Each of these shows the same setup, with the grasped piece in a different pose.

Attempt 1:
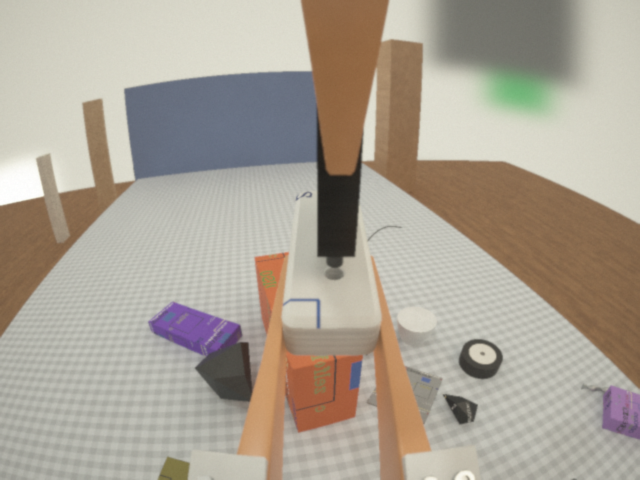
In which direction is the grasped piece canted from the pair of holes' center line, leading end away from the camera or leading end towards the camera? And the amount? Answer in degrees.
0°
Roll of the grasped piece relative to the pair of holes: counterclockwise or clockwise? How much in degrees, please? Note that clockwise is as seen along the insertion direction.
0°
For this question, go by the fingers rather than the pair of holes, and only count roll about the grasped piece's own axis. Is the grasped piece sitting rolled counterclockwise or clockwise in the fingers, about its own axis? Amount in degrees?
0°
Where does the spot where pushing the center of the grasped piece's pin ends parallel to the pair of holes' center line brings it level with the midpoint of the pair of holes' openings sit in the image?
(332, 233)
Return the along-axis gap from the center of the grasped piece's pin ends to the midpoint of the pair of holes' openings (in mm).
3.5 mm

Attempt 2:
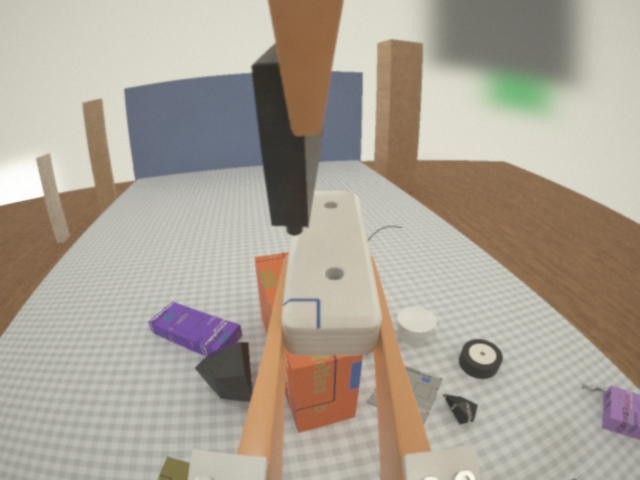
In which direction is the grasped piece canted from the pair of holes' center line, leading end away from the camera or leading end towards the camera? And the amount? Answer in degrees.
away, 9°
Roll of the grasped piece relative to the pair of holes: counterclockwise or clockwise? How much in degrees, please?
clockwise, 5°
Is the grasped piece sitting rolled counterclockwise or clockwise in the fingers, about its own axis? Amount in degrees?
clockwise, 11°
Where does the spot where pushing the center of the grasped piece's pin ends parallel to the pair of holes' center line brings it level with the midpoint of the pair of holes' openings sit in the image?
(304, 224)
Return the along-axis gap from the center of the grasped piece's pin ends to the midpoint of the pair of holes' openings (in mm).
15.4 mm

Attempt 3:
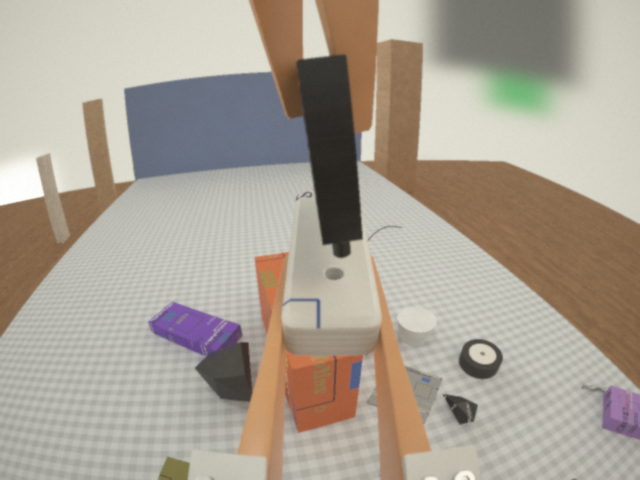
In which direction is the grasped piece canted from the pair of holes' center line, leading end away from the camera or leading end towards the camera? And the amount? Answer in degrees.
towards, 5°
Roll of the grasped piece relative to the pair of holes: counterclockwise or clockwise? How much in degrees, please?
counterclockwise, 5°
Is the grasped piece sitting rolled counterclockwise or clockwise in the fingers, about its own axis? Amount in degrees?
clockwise, 23°
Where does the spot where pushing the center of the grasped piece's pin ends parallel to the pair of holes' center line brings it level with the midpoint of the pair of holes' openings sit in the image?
(333, 240)
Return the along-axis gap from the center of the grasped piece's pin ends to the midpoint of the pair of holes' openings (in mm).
8.6 mm

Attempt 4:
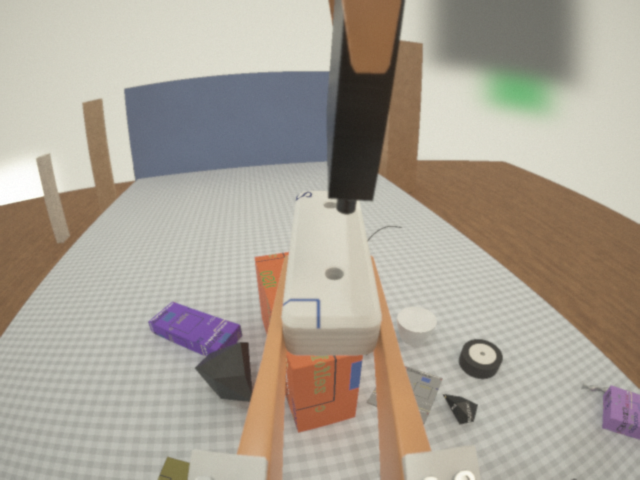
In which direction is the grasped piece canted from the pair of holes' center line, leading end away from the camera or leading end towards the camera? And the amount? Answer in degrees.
away, 7°
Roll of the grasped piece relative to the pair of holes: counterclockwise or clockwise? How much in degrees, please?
0°
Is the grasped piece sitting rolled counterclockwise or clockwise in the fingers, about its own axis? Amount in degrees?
0°
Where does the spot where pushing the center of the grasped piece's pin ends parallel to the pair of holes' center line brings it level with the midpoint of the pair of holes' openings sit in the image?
(339, 239)
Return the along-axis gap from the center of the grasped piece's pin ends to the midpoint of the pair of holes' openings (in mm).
28.2 mm

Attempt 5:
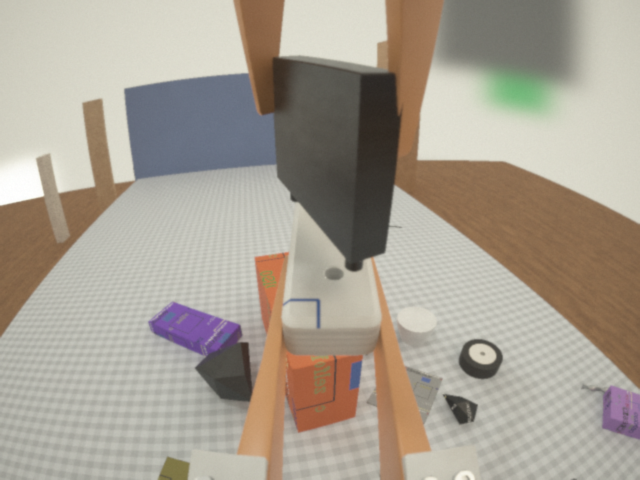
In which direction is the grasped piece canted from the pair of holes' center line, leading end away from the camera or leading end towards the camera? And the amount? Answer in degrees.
0°
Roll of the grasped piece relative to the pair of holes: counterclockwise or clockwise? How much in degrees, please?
counterclockwise, 25°
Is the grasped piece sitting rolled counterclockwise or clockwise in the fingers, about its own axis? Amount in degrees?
clockwise, 17°
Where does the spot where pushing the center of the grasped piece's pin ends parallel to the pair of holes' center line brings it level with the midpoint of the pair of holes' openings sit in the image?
(321, 248)
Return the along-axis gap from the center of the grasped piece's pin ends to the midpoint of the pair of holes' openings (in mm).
8.4 mm

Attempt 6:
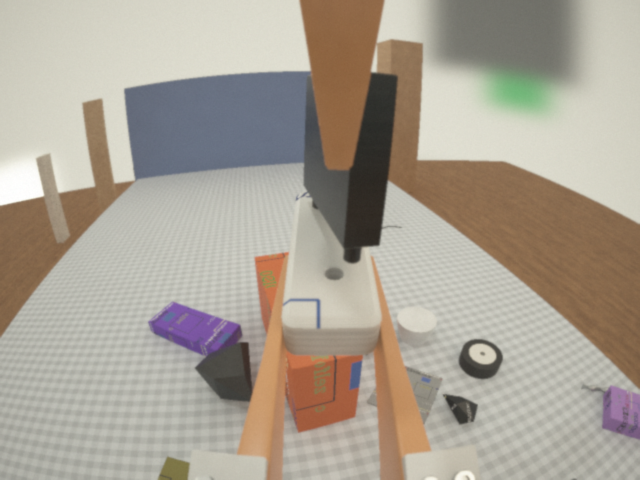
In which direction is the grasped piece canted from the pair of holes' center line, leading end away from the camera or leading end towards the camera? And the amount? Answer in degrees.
towards, 9°
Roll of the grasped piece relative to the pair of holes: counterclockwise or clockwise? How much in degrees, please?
counterclockwise, 13°
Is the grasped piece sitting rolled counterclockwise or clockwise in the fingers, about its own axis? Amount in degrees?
counterclockwise, 16°
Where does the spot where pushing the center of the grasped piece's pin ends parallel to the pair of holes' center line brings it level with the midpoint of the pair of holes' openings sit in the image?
(332, 237)
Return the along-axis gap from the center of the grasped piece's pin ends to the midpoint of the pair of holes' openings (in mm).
3.6 mm

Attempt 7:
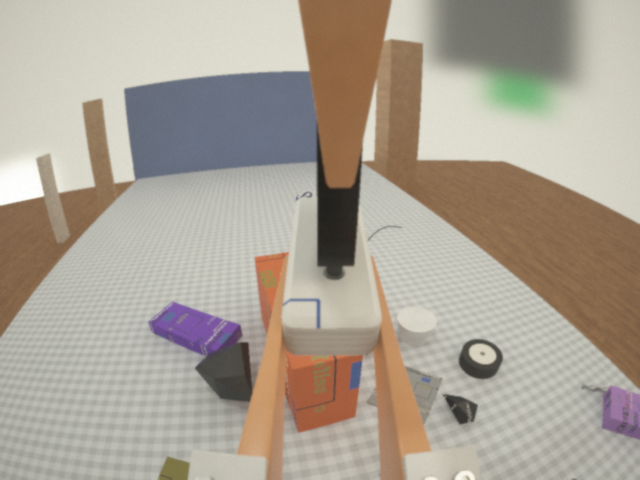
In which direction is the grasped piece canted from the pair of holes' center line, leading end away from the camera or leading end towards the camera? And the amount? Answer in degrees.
0°
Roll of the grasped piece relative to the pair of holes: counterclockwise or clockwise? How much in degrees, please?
0°
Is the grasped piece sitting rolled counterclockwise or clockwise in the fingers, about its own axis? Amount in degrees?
0°
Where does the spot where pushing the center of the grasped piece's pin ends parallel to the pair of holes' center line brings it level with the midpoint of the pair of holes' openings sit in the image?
(332, 233)
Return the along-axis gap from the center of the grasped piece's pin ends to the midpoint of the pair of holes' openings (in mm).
0.2 mm

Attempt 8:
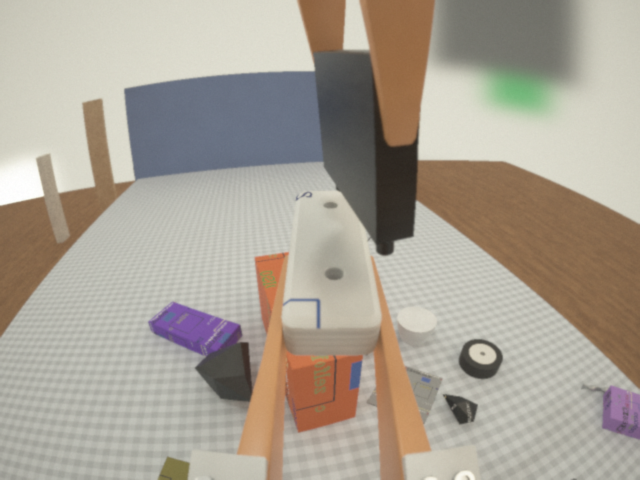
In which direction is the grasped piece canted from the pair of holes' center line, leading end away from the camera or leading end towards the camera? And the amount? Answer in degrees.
towards, 1°
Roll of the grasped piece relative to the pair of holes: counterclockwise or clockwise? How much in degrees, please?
counterclockwise, 13°
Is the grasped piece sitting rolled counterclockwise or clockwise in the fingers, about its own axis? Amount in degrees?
0°
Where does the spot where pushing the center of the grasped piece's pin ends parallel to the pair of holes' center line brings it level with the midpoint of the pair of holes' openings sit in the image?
(358, 242)
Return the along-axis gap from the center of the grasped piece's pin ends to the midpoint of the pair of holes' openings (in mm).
11.5 mm
